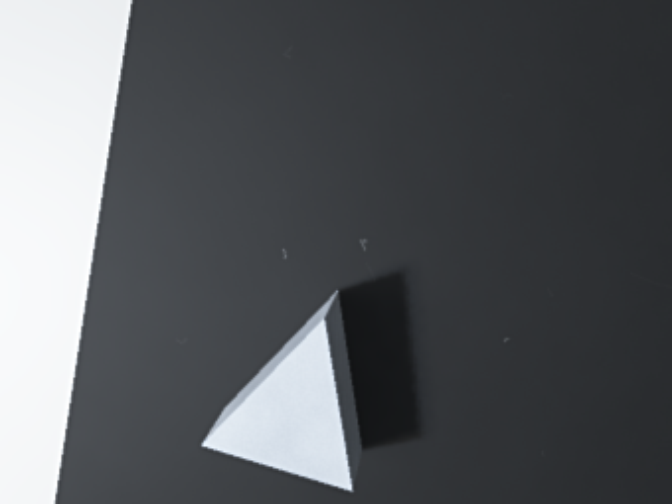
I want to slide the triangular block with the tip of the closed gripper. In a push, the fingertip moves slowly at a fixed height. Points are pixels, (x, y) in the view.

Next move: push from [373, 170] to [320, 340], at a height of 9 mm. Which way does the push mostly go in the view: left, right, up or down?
down

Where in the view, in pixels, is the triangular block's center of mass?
[300, 403]

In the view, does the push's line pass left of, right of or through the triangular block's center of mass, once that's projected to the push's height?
Through it

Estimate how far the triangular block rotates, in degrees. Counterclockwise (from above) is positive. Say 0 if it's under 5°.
0
